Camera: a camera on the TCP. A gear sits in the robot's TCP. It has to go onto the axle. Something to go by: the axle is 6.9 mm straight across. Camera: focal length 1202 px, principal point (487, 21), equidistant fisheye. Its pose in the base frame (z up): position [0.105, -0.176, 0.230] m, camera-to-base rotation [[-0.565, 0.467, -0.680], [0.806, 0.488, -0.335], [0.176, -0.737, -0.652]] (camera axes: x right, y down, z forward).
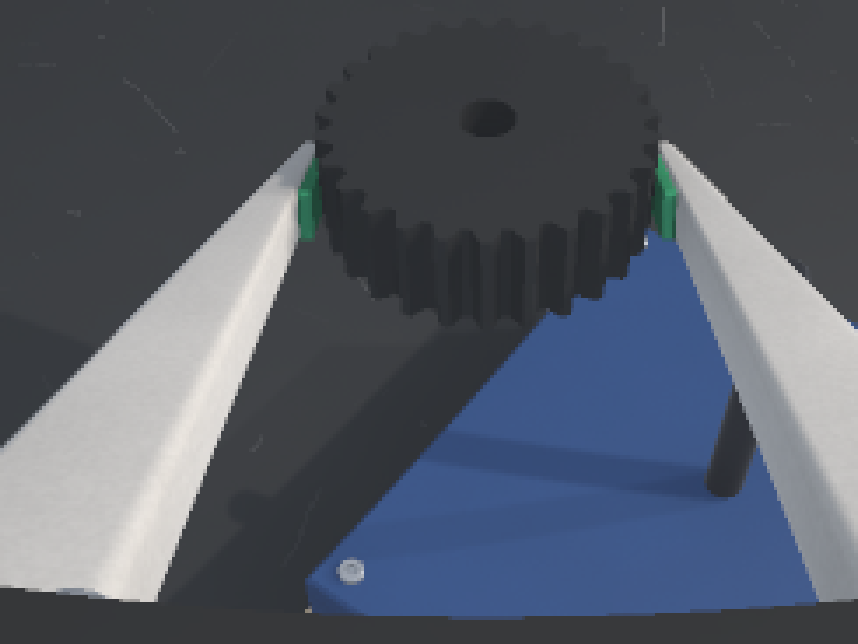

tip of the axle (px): (789, 269)
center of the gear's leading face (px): (487, 204)
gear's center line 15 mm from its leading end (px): (487, 122)
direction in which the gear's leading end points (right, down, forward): [0.00, 0.81, 0.58]
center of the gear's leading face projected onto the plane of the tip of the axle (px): (486, 229)
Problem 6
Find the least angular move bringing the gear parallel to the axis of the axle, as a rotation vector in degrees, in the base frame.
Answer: [-1, -1, 0]
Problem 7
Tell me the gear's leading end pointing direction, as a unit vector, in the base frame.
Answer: [-0.02, 0.20, -0.98]
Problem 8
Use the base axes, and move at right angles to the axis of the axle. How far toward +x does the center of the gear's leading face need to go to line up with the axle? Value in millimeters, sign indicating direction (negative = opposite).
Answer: -17.7
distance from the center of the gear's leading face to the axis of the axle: 43.3 mm
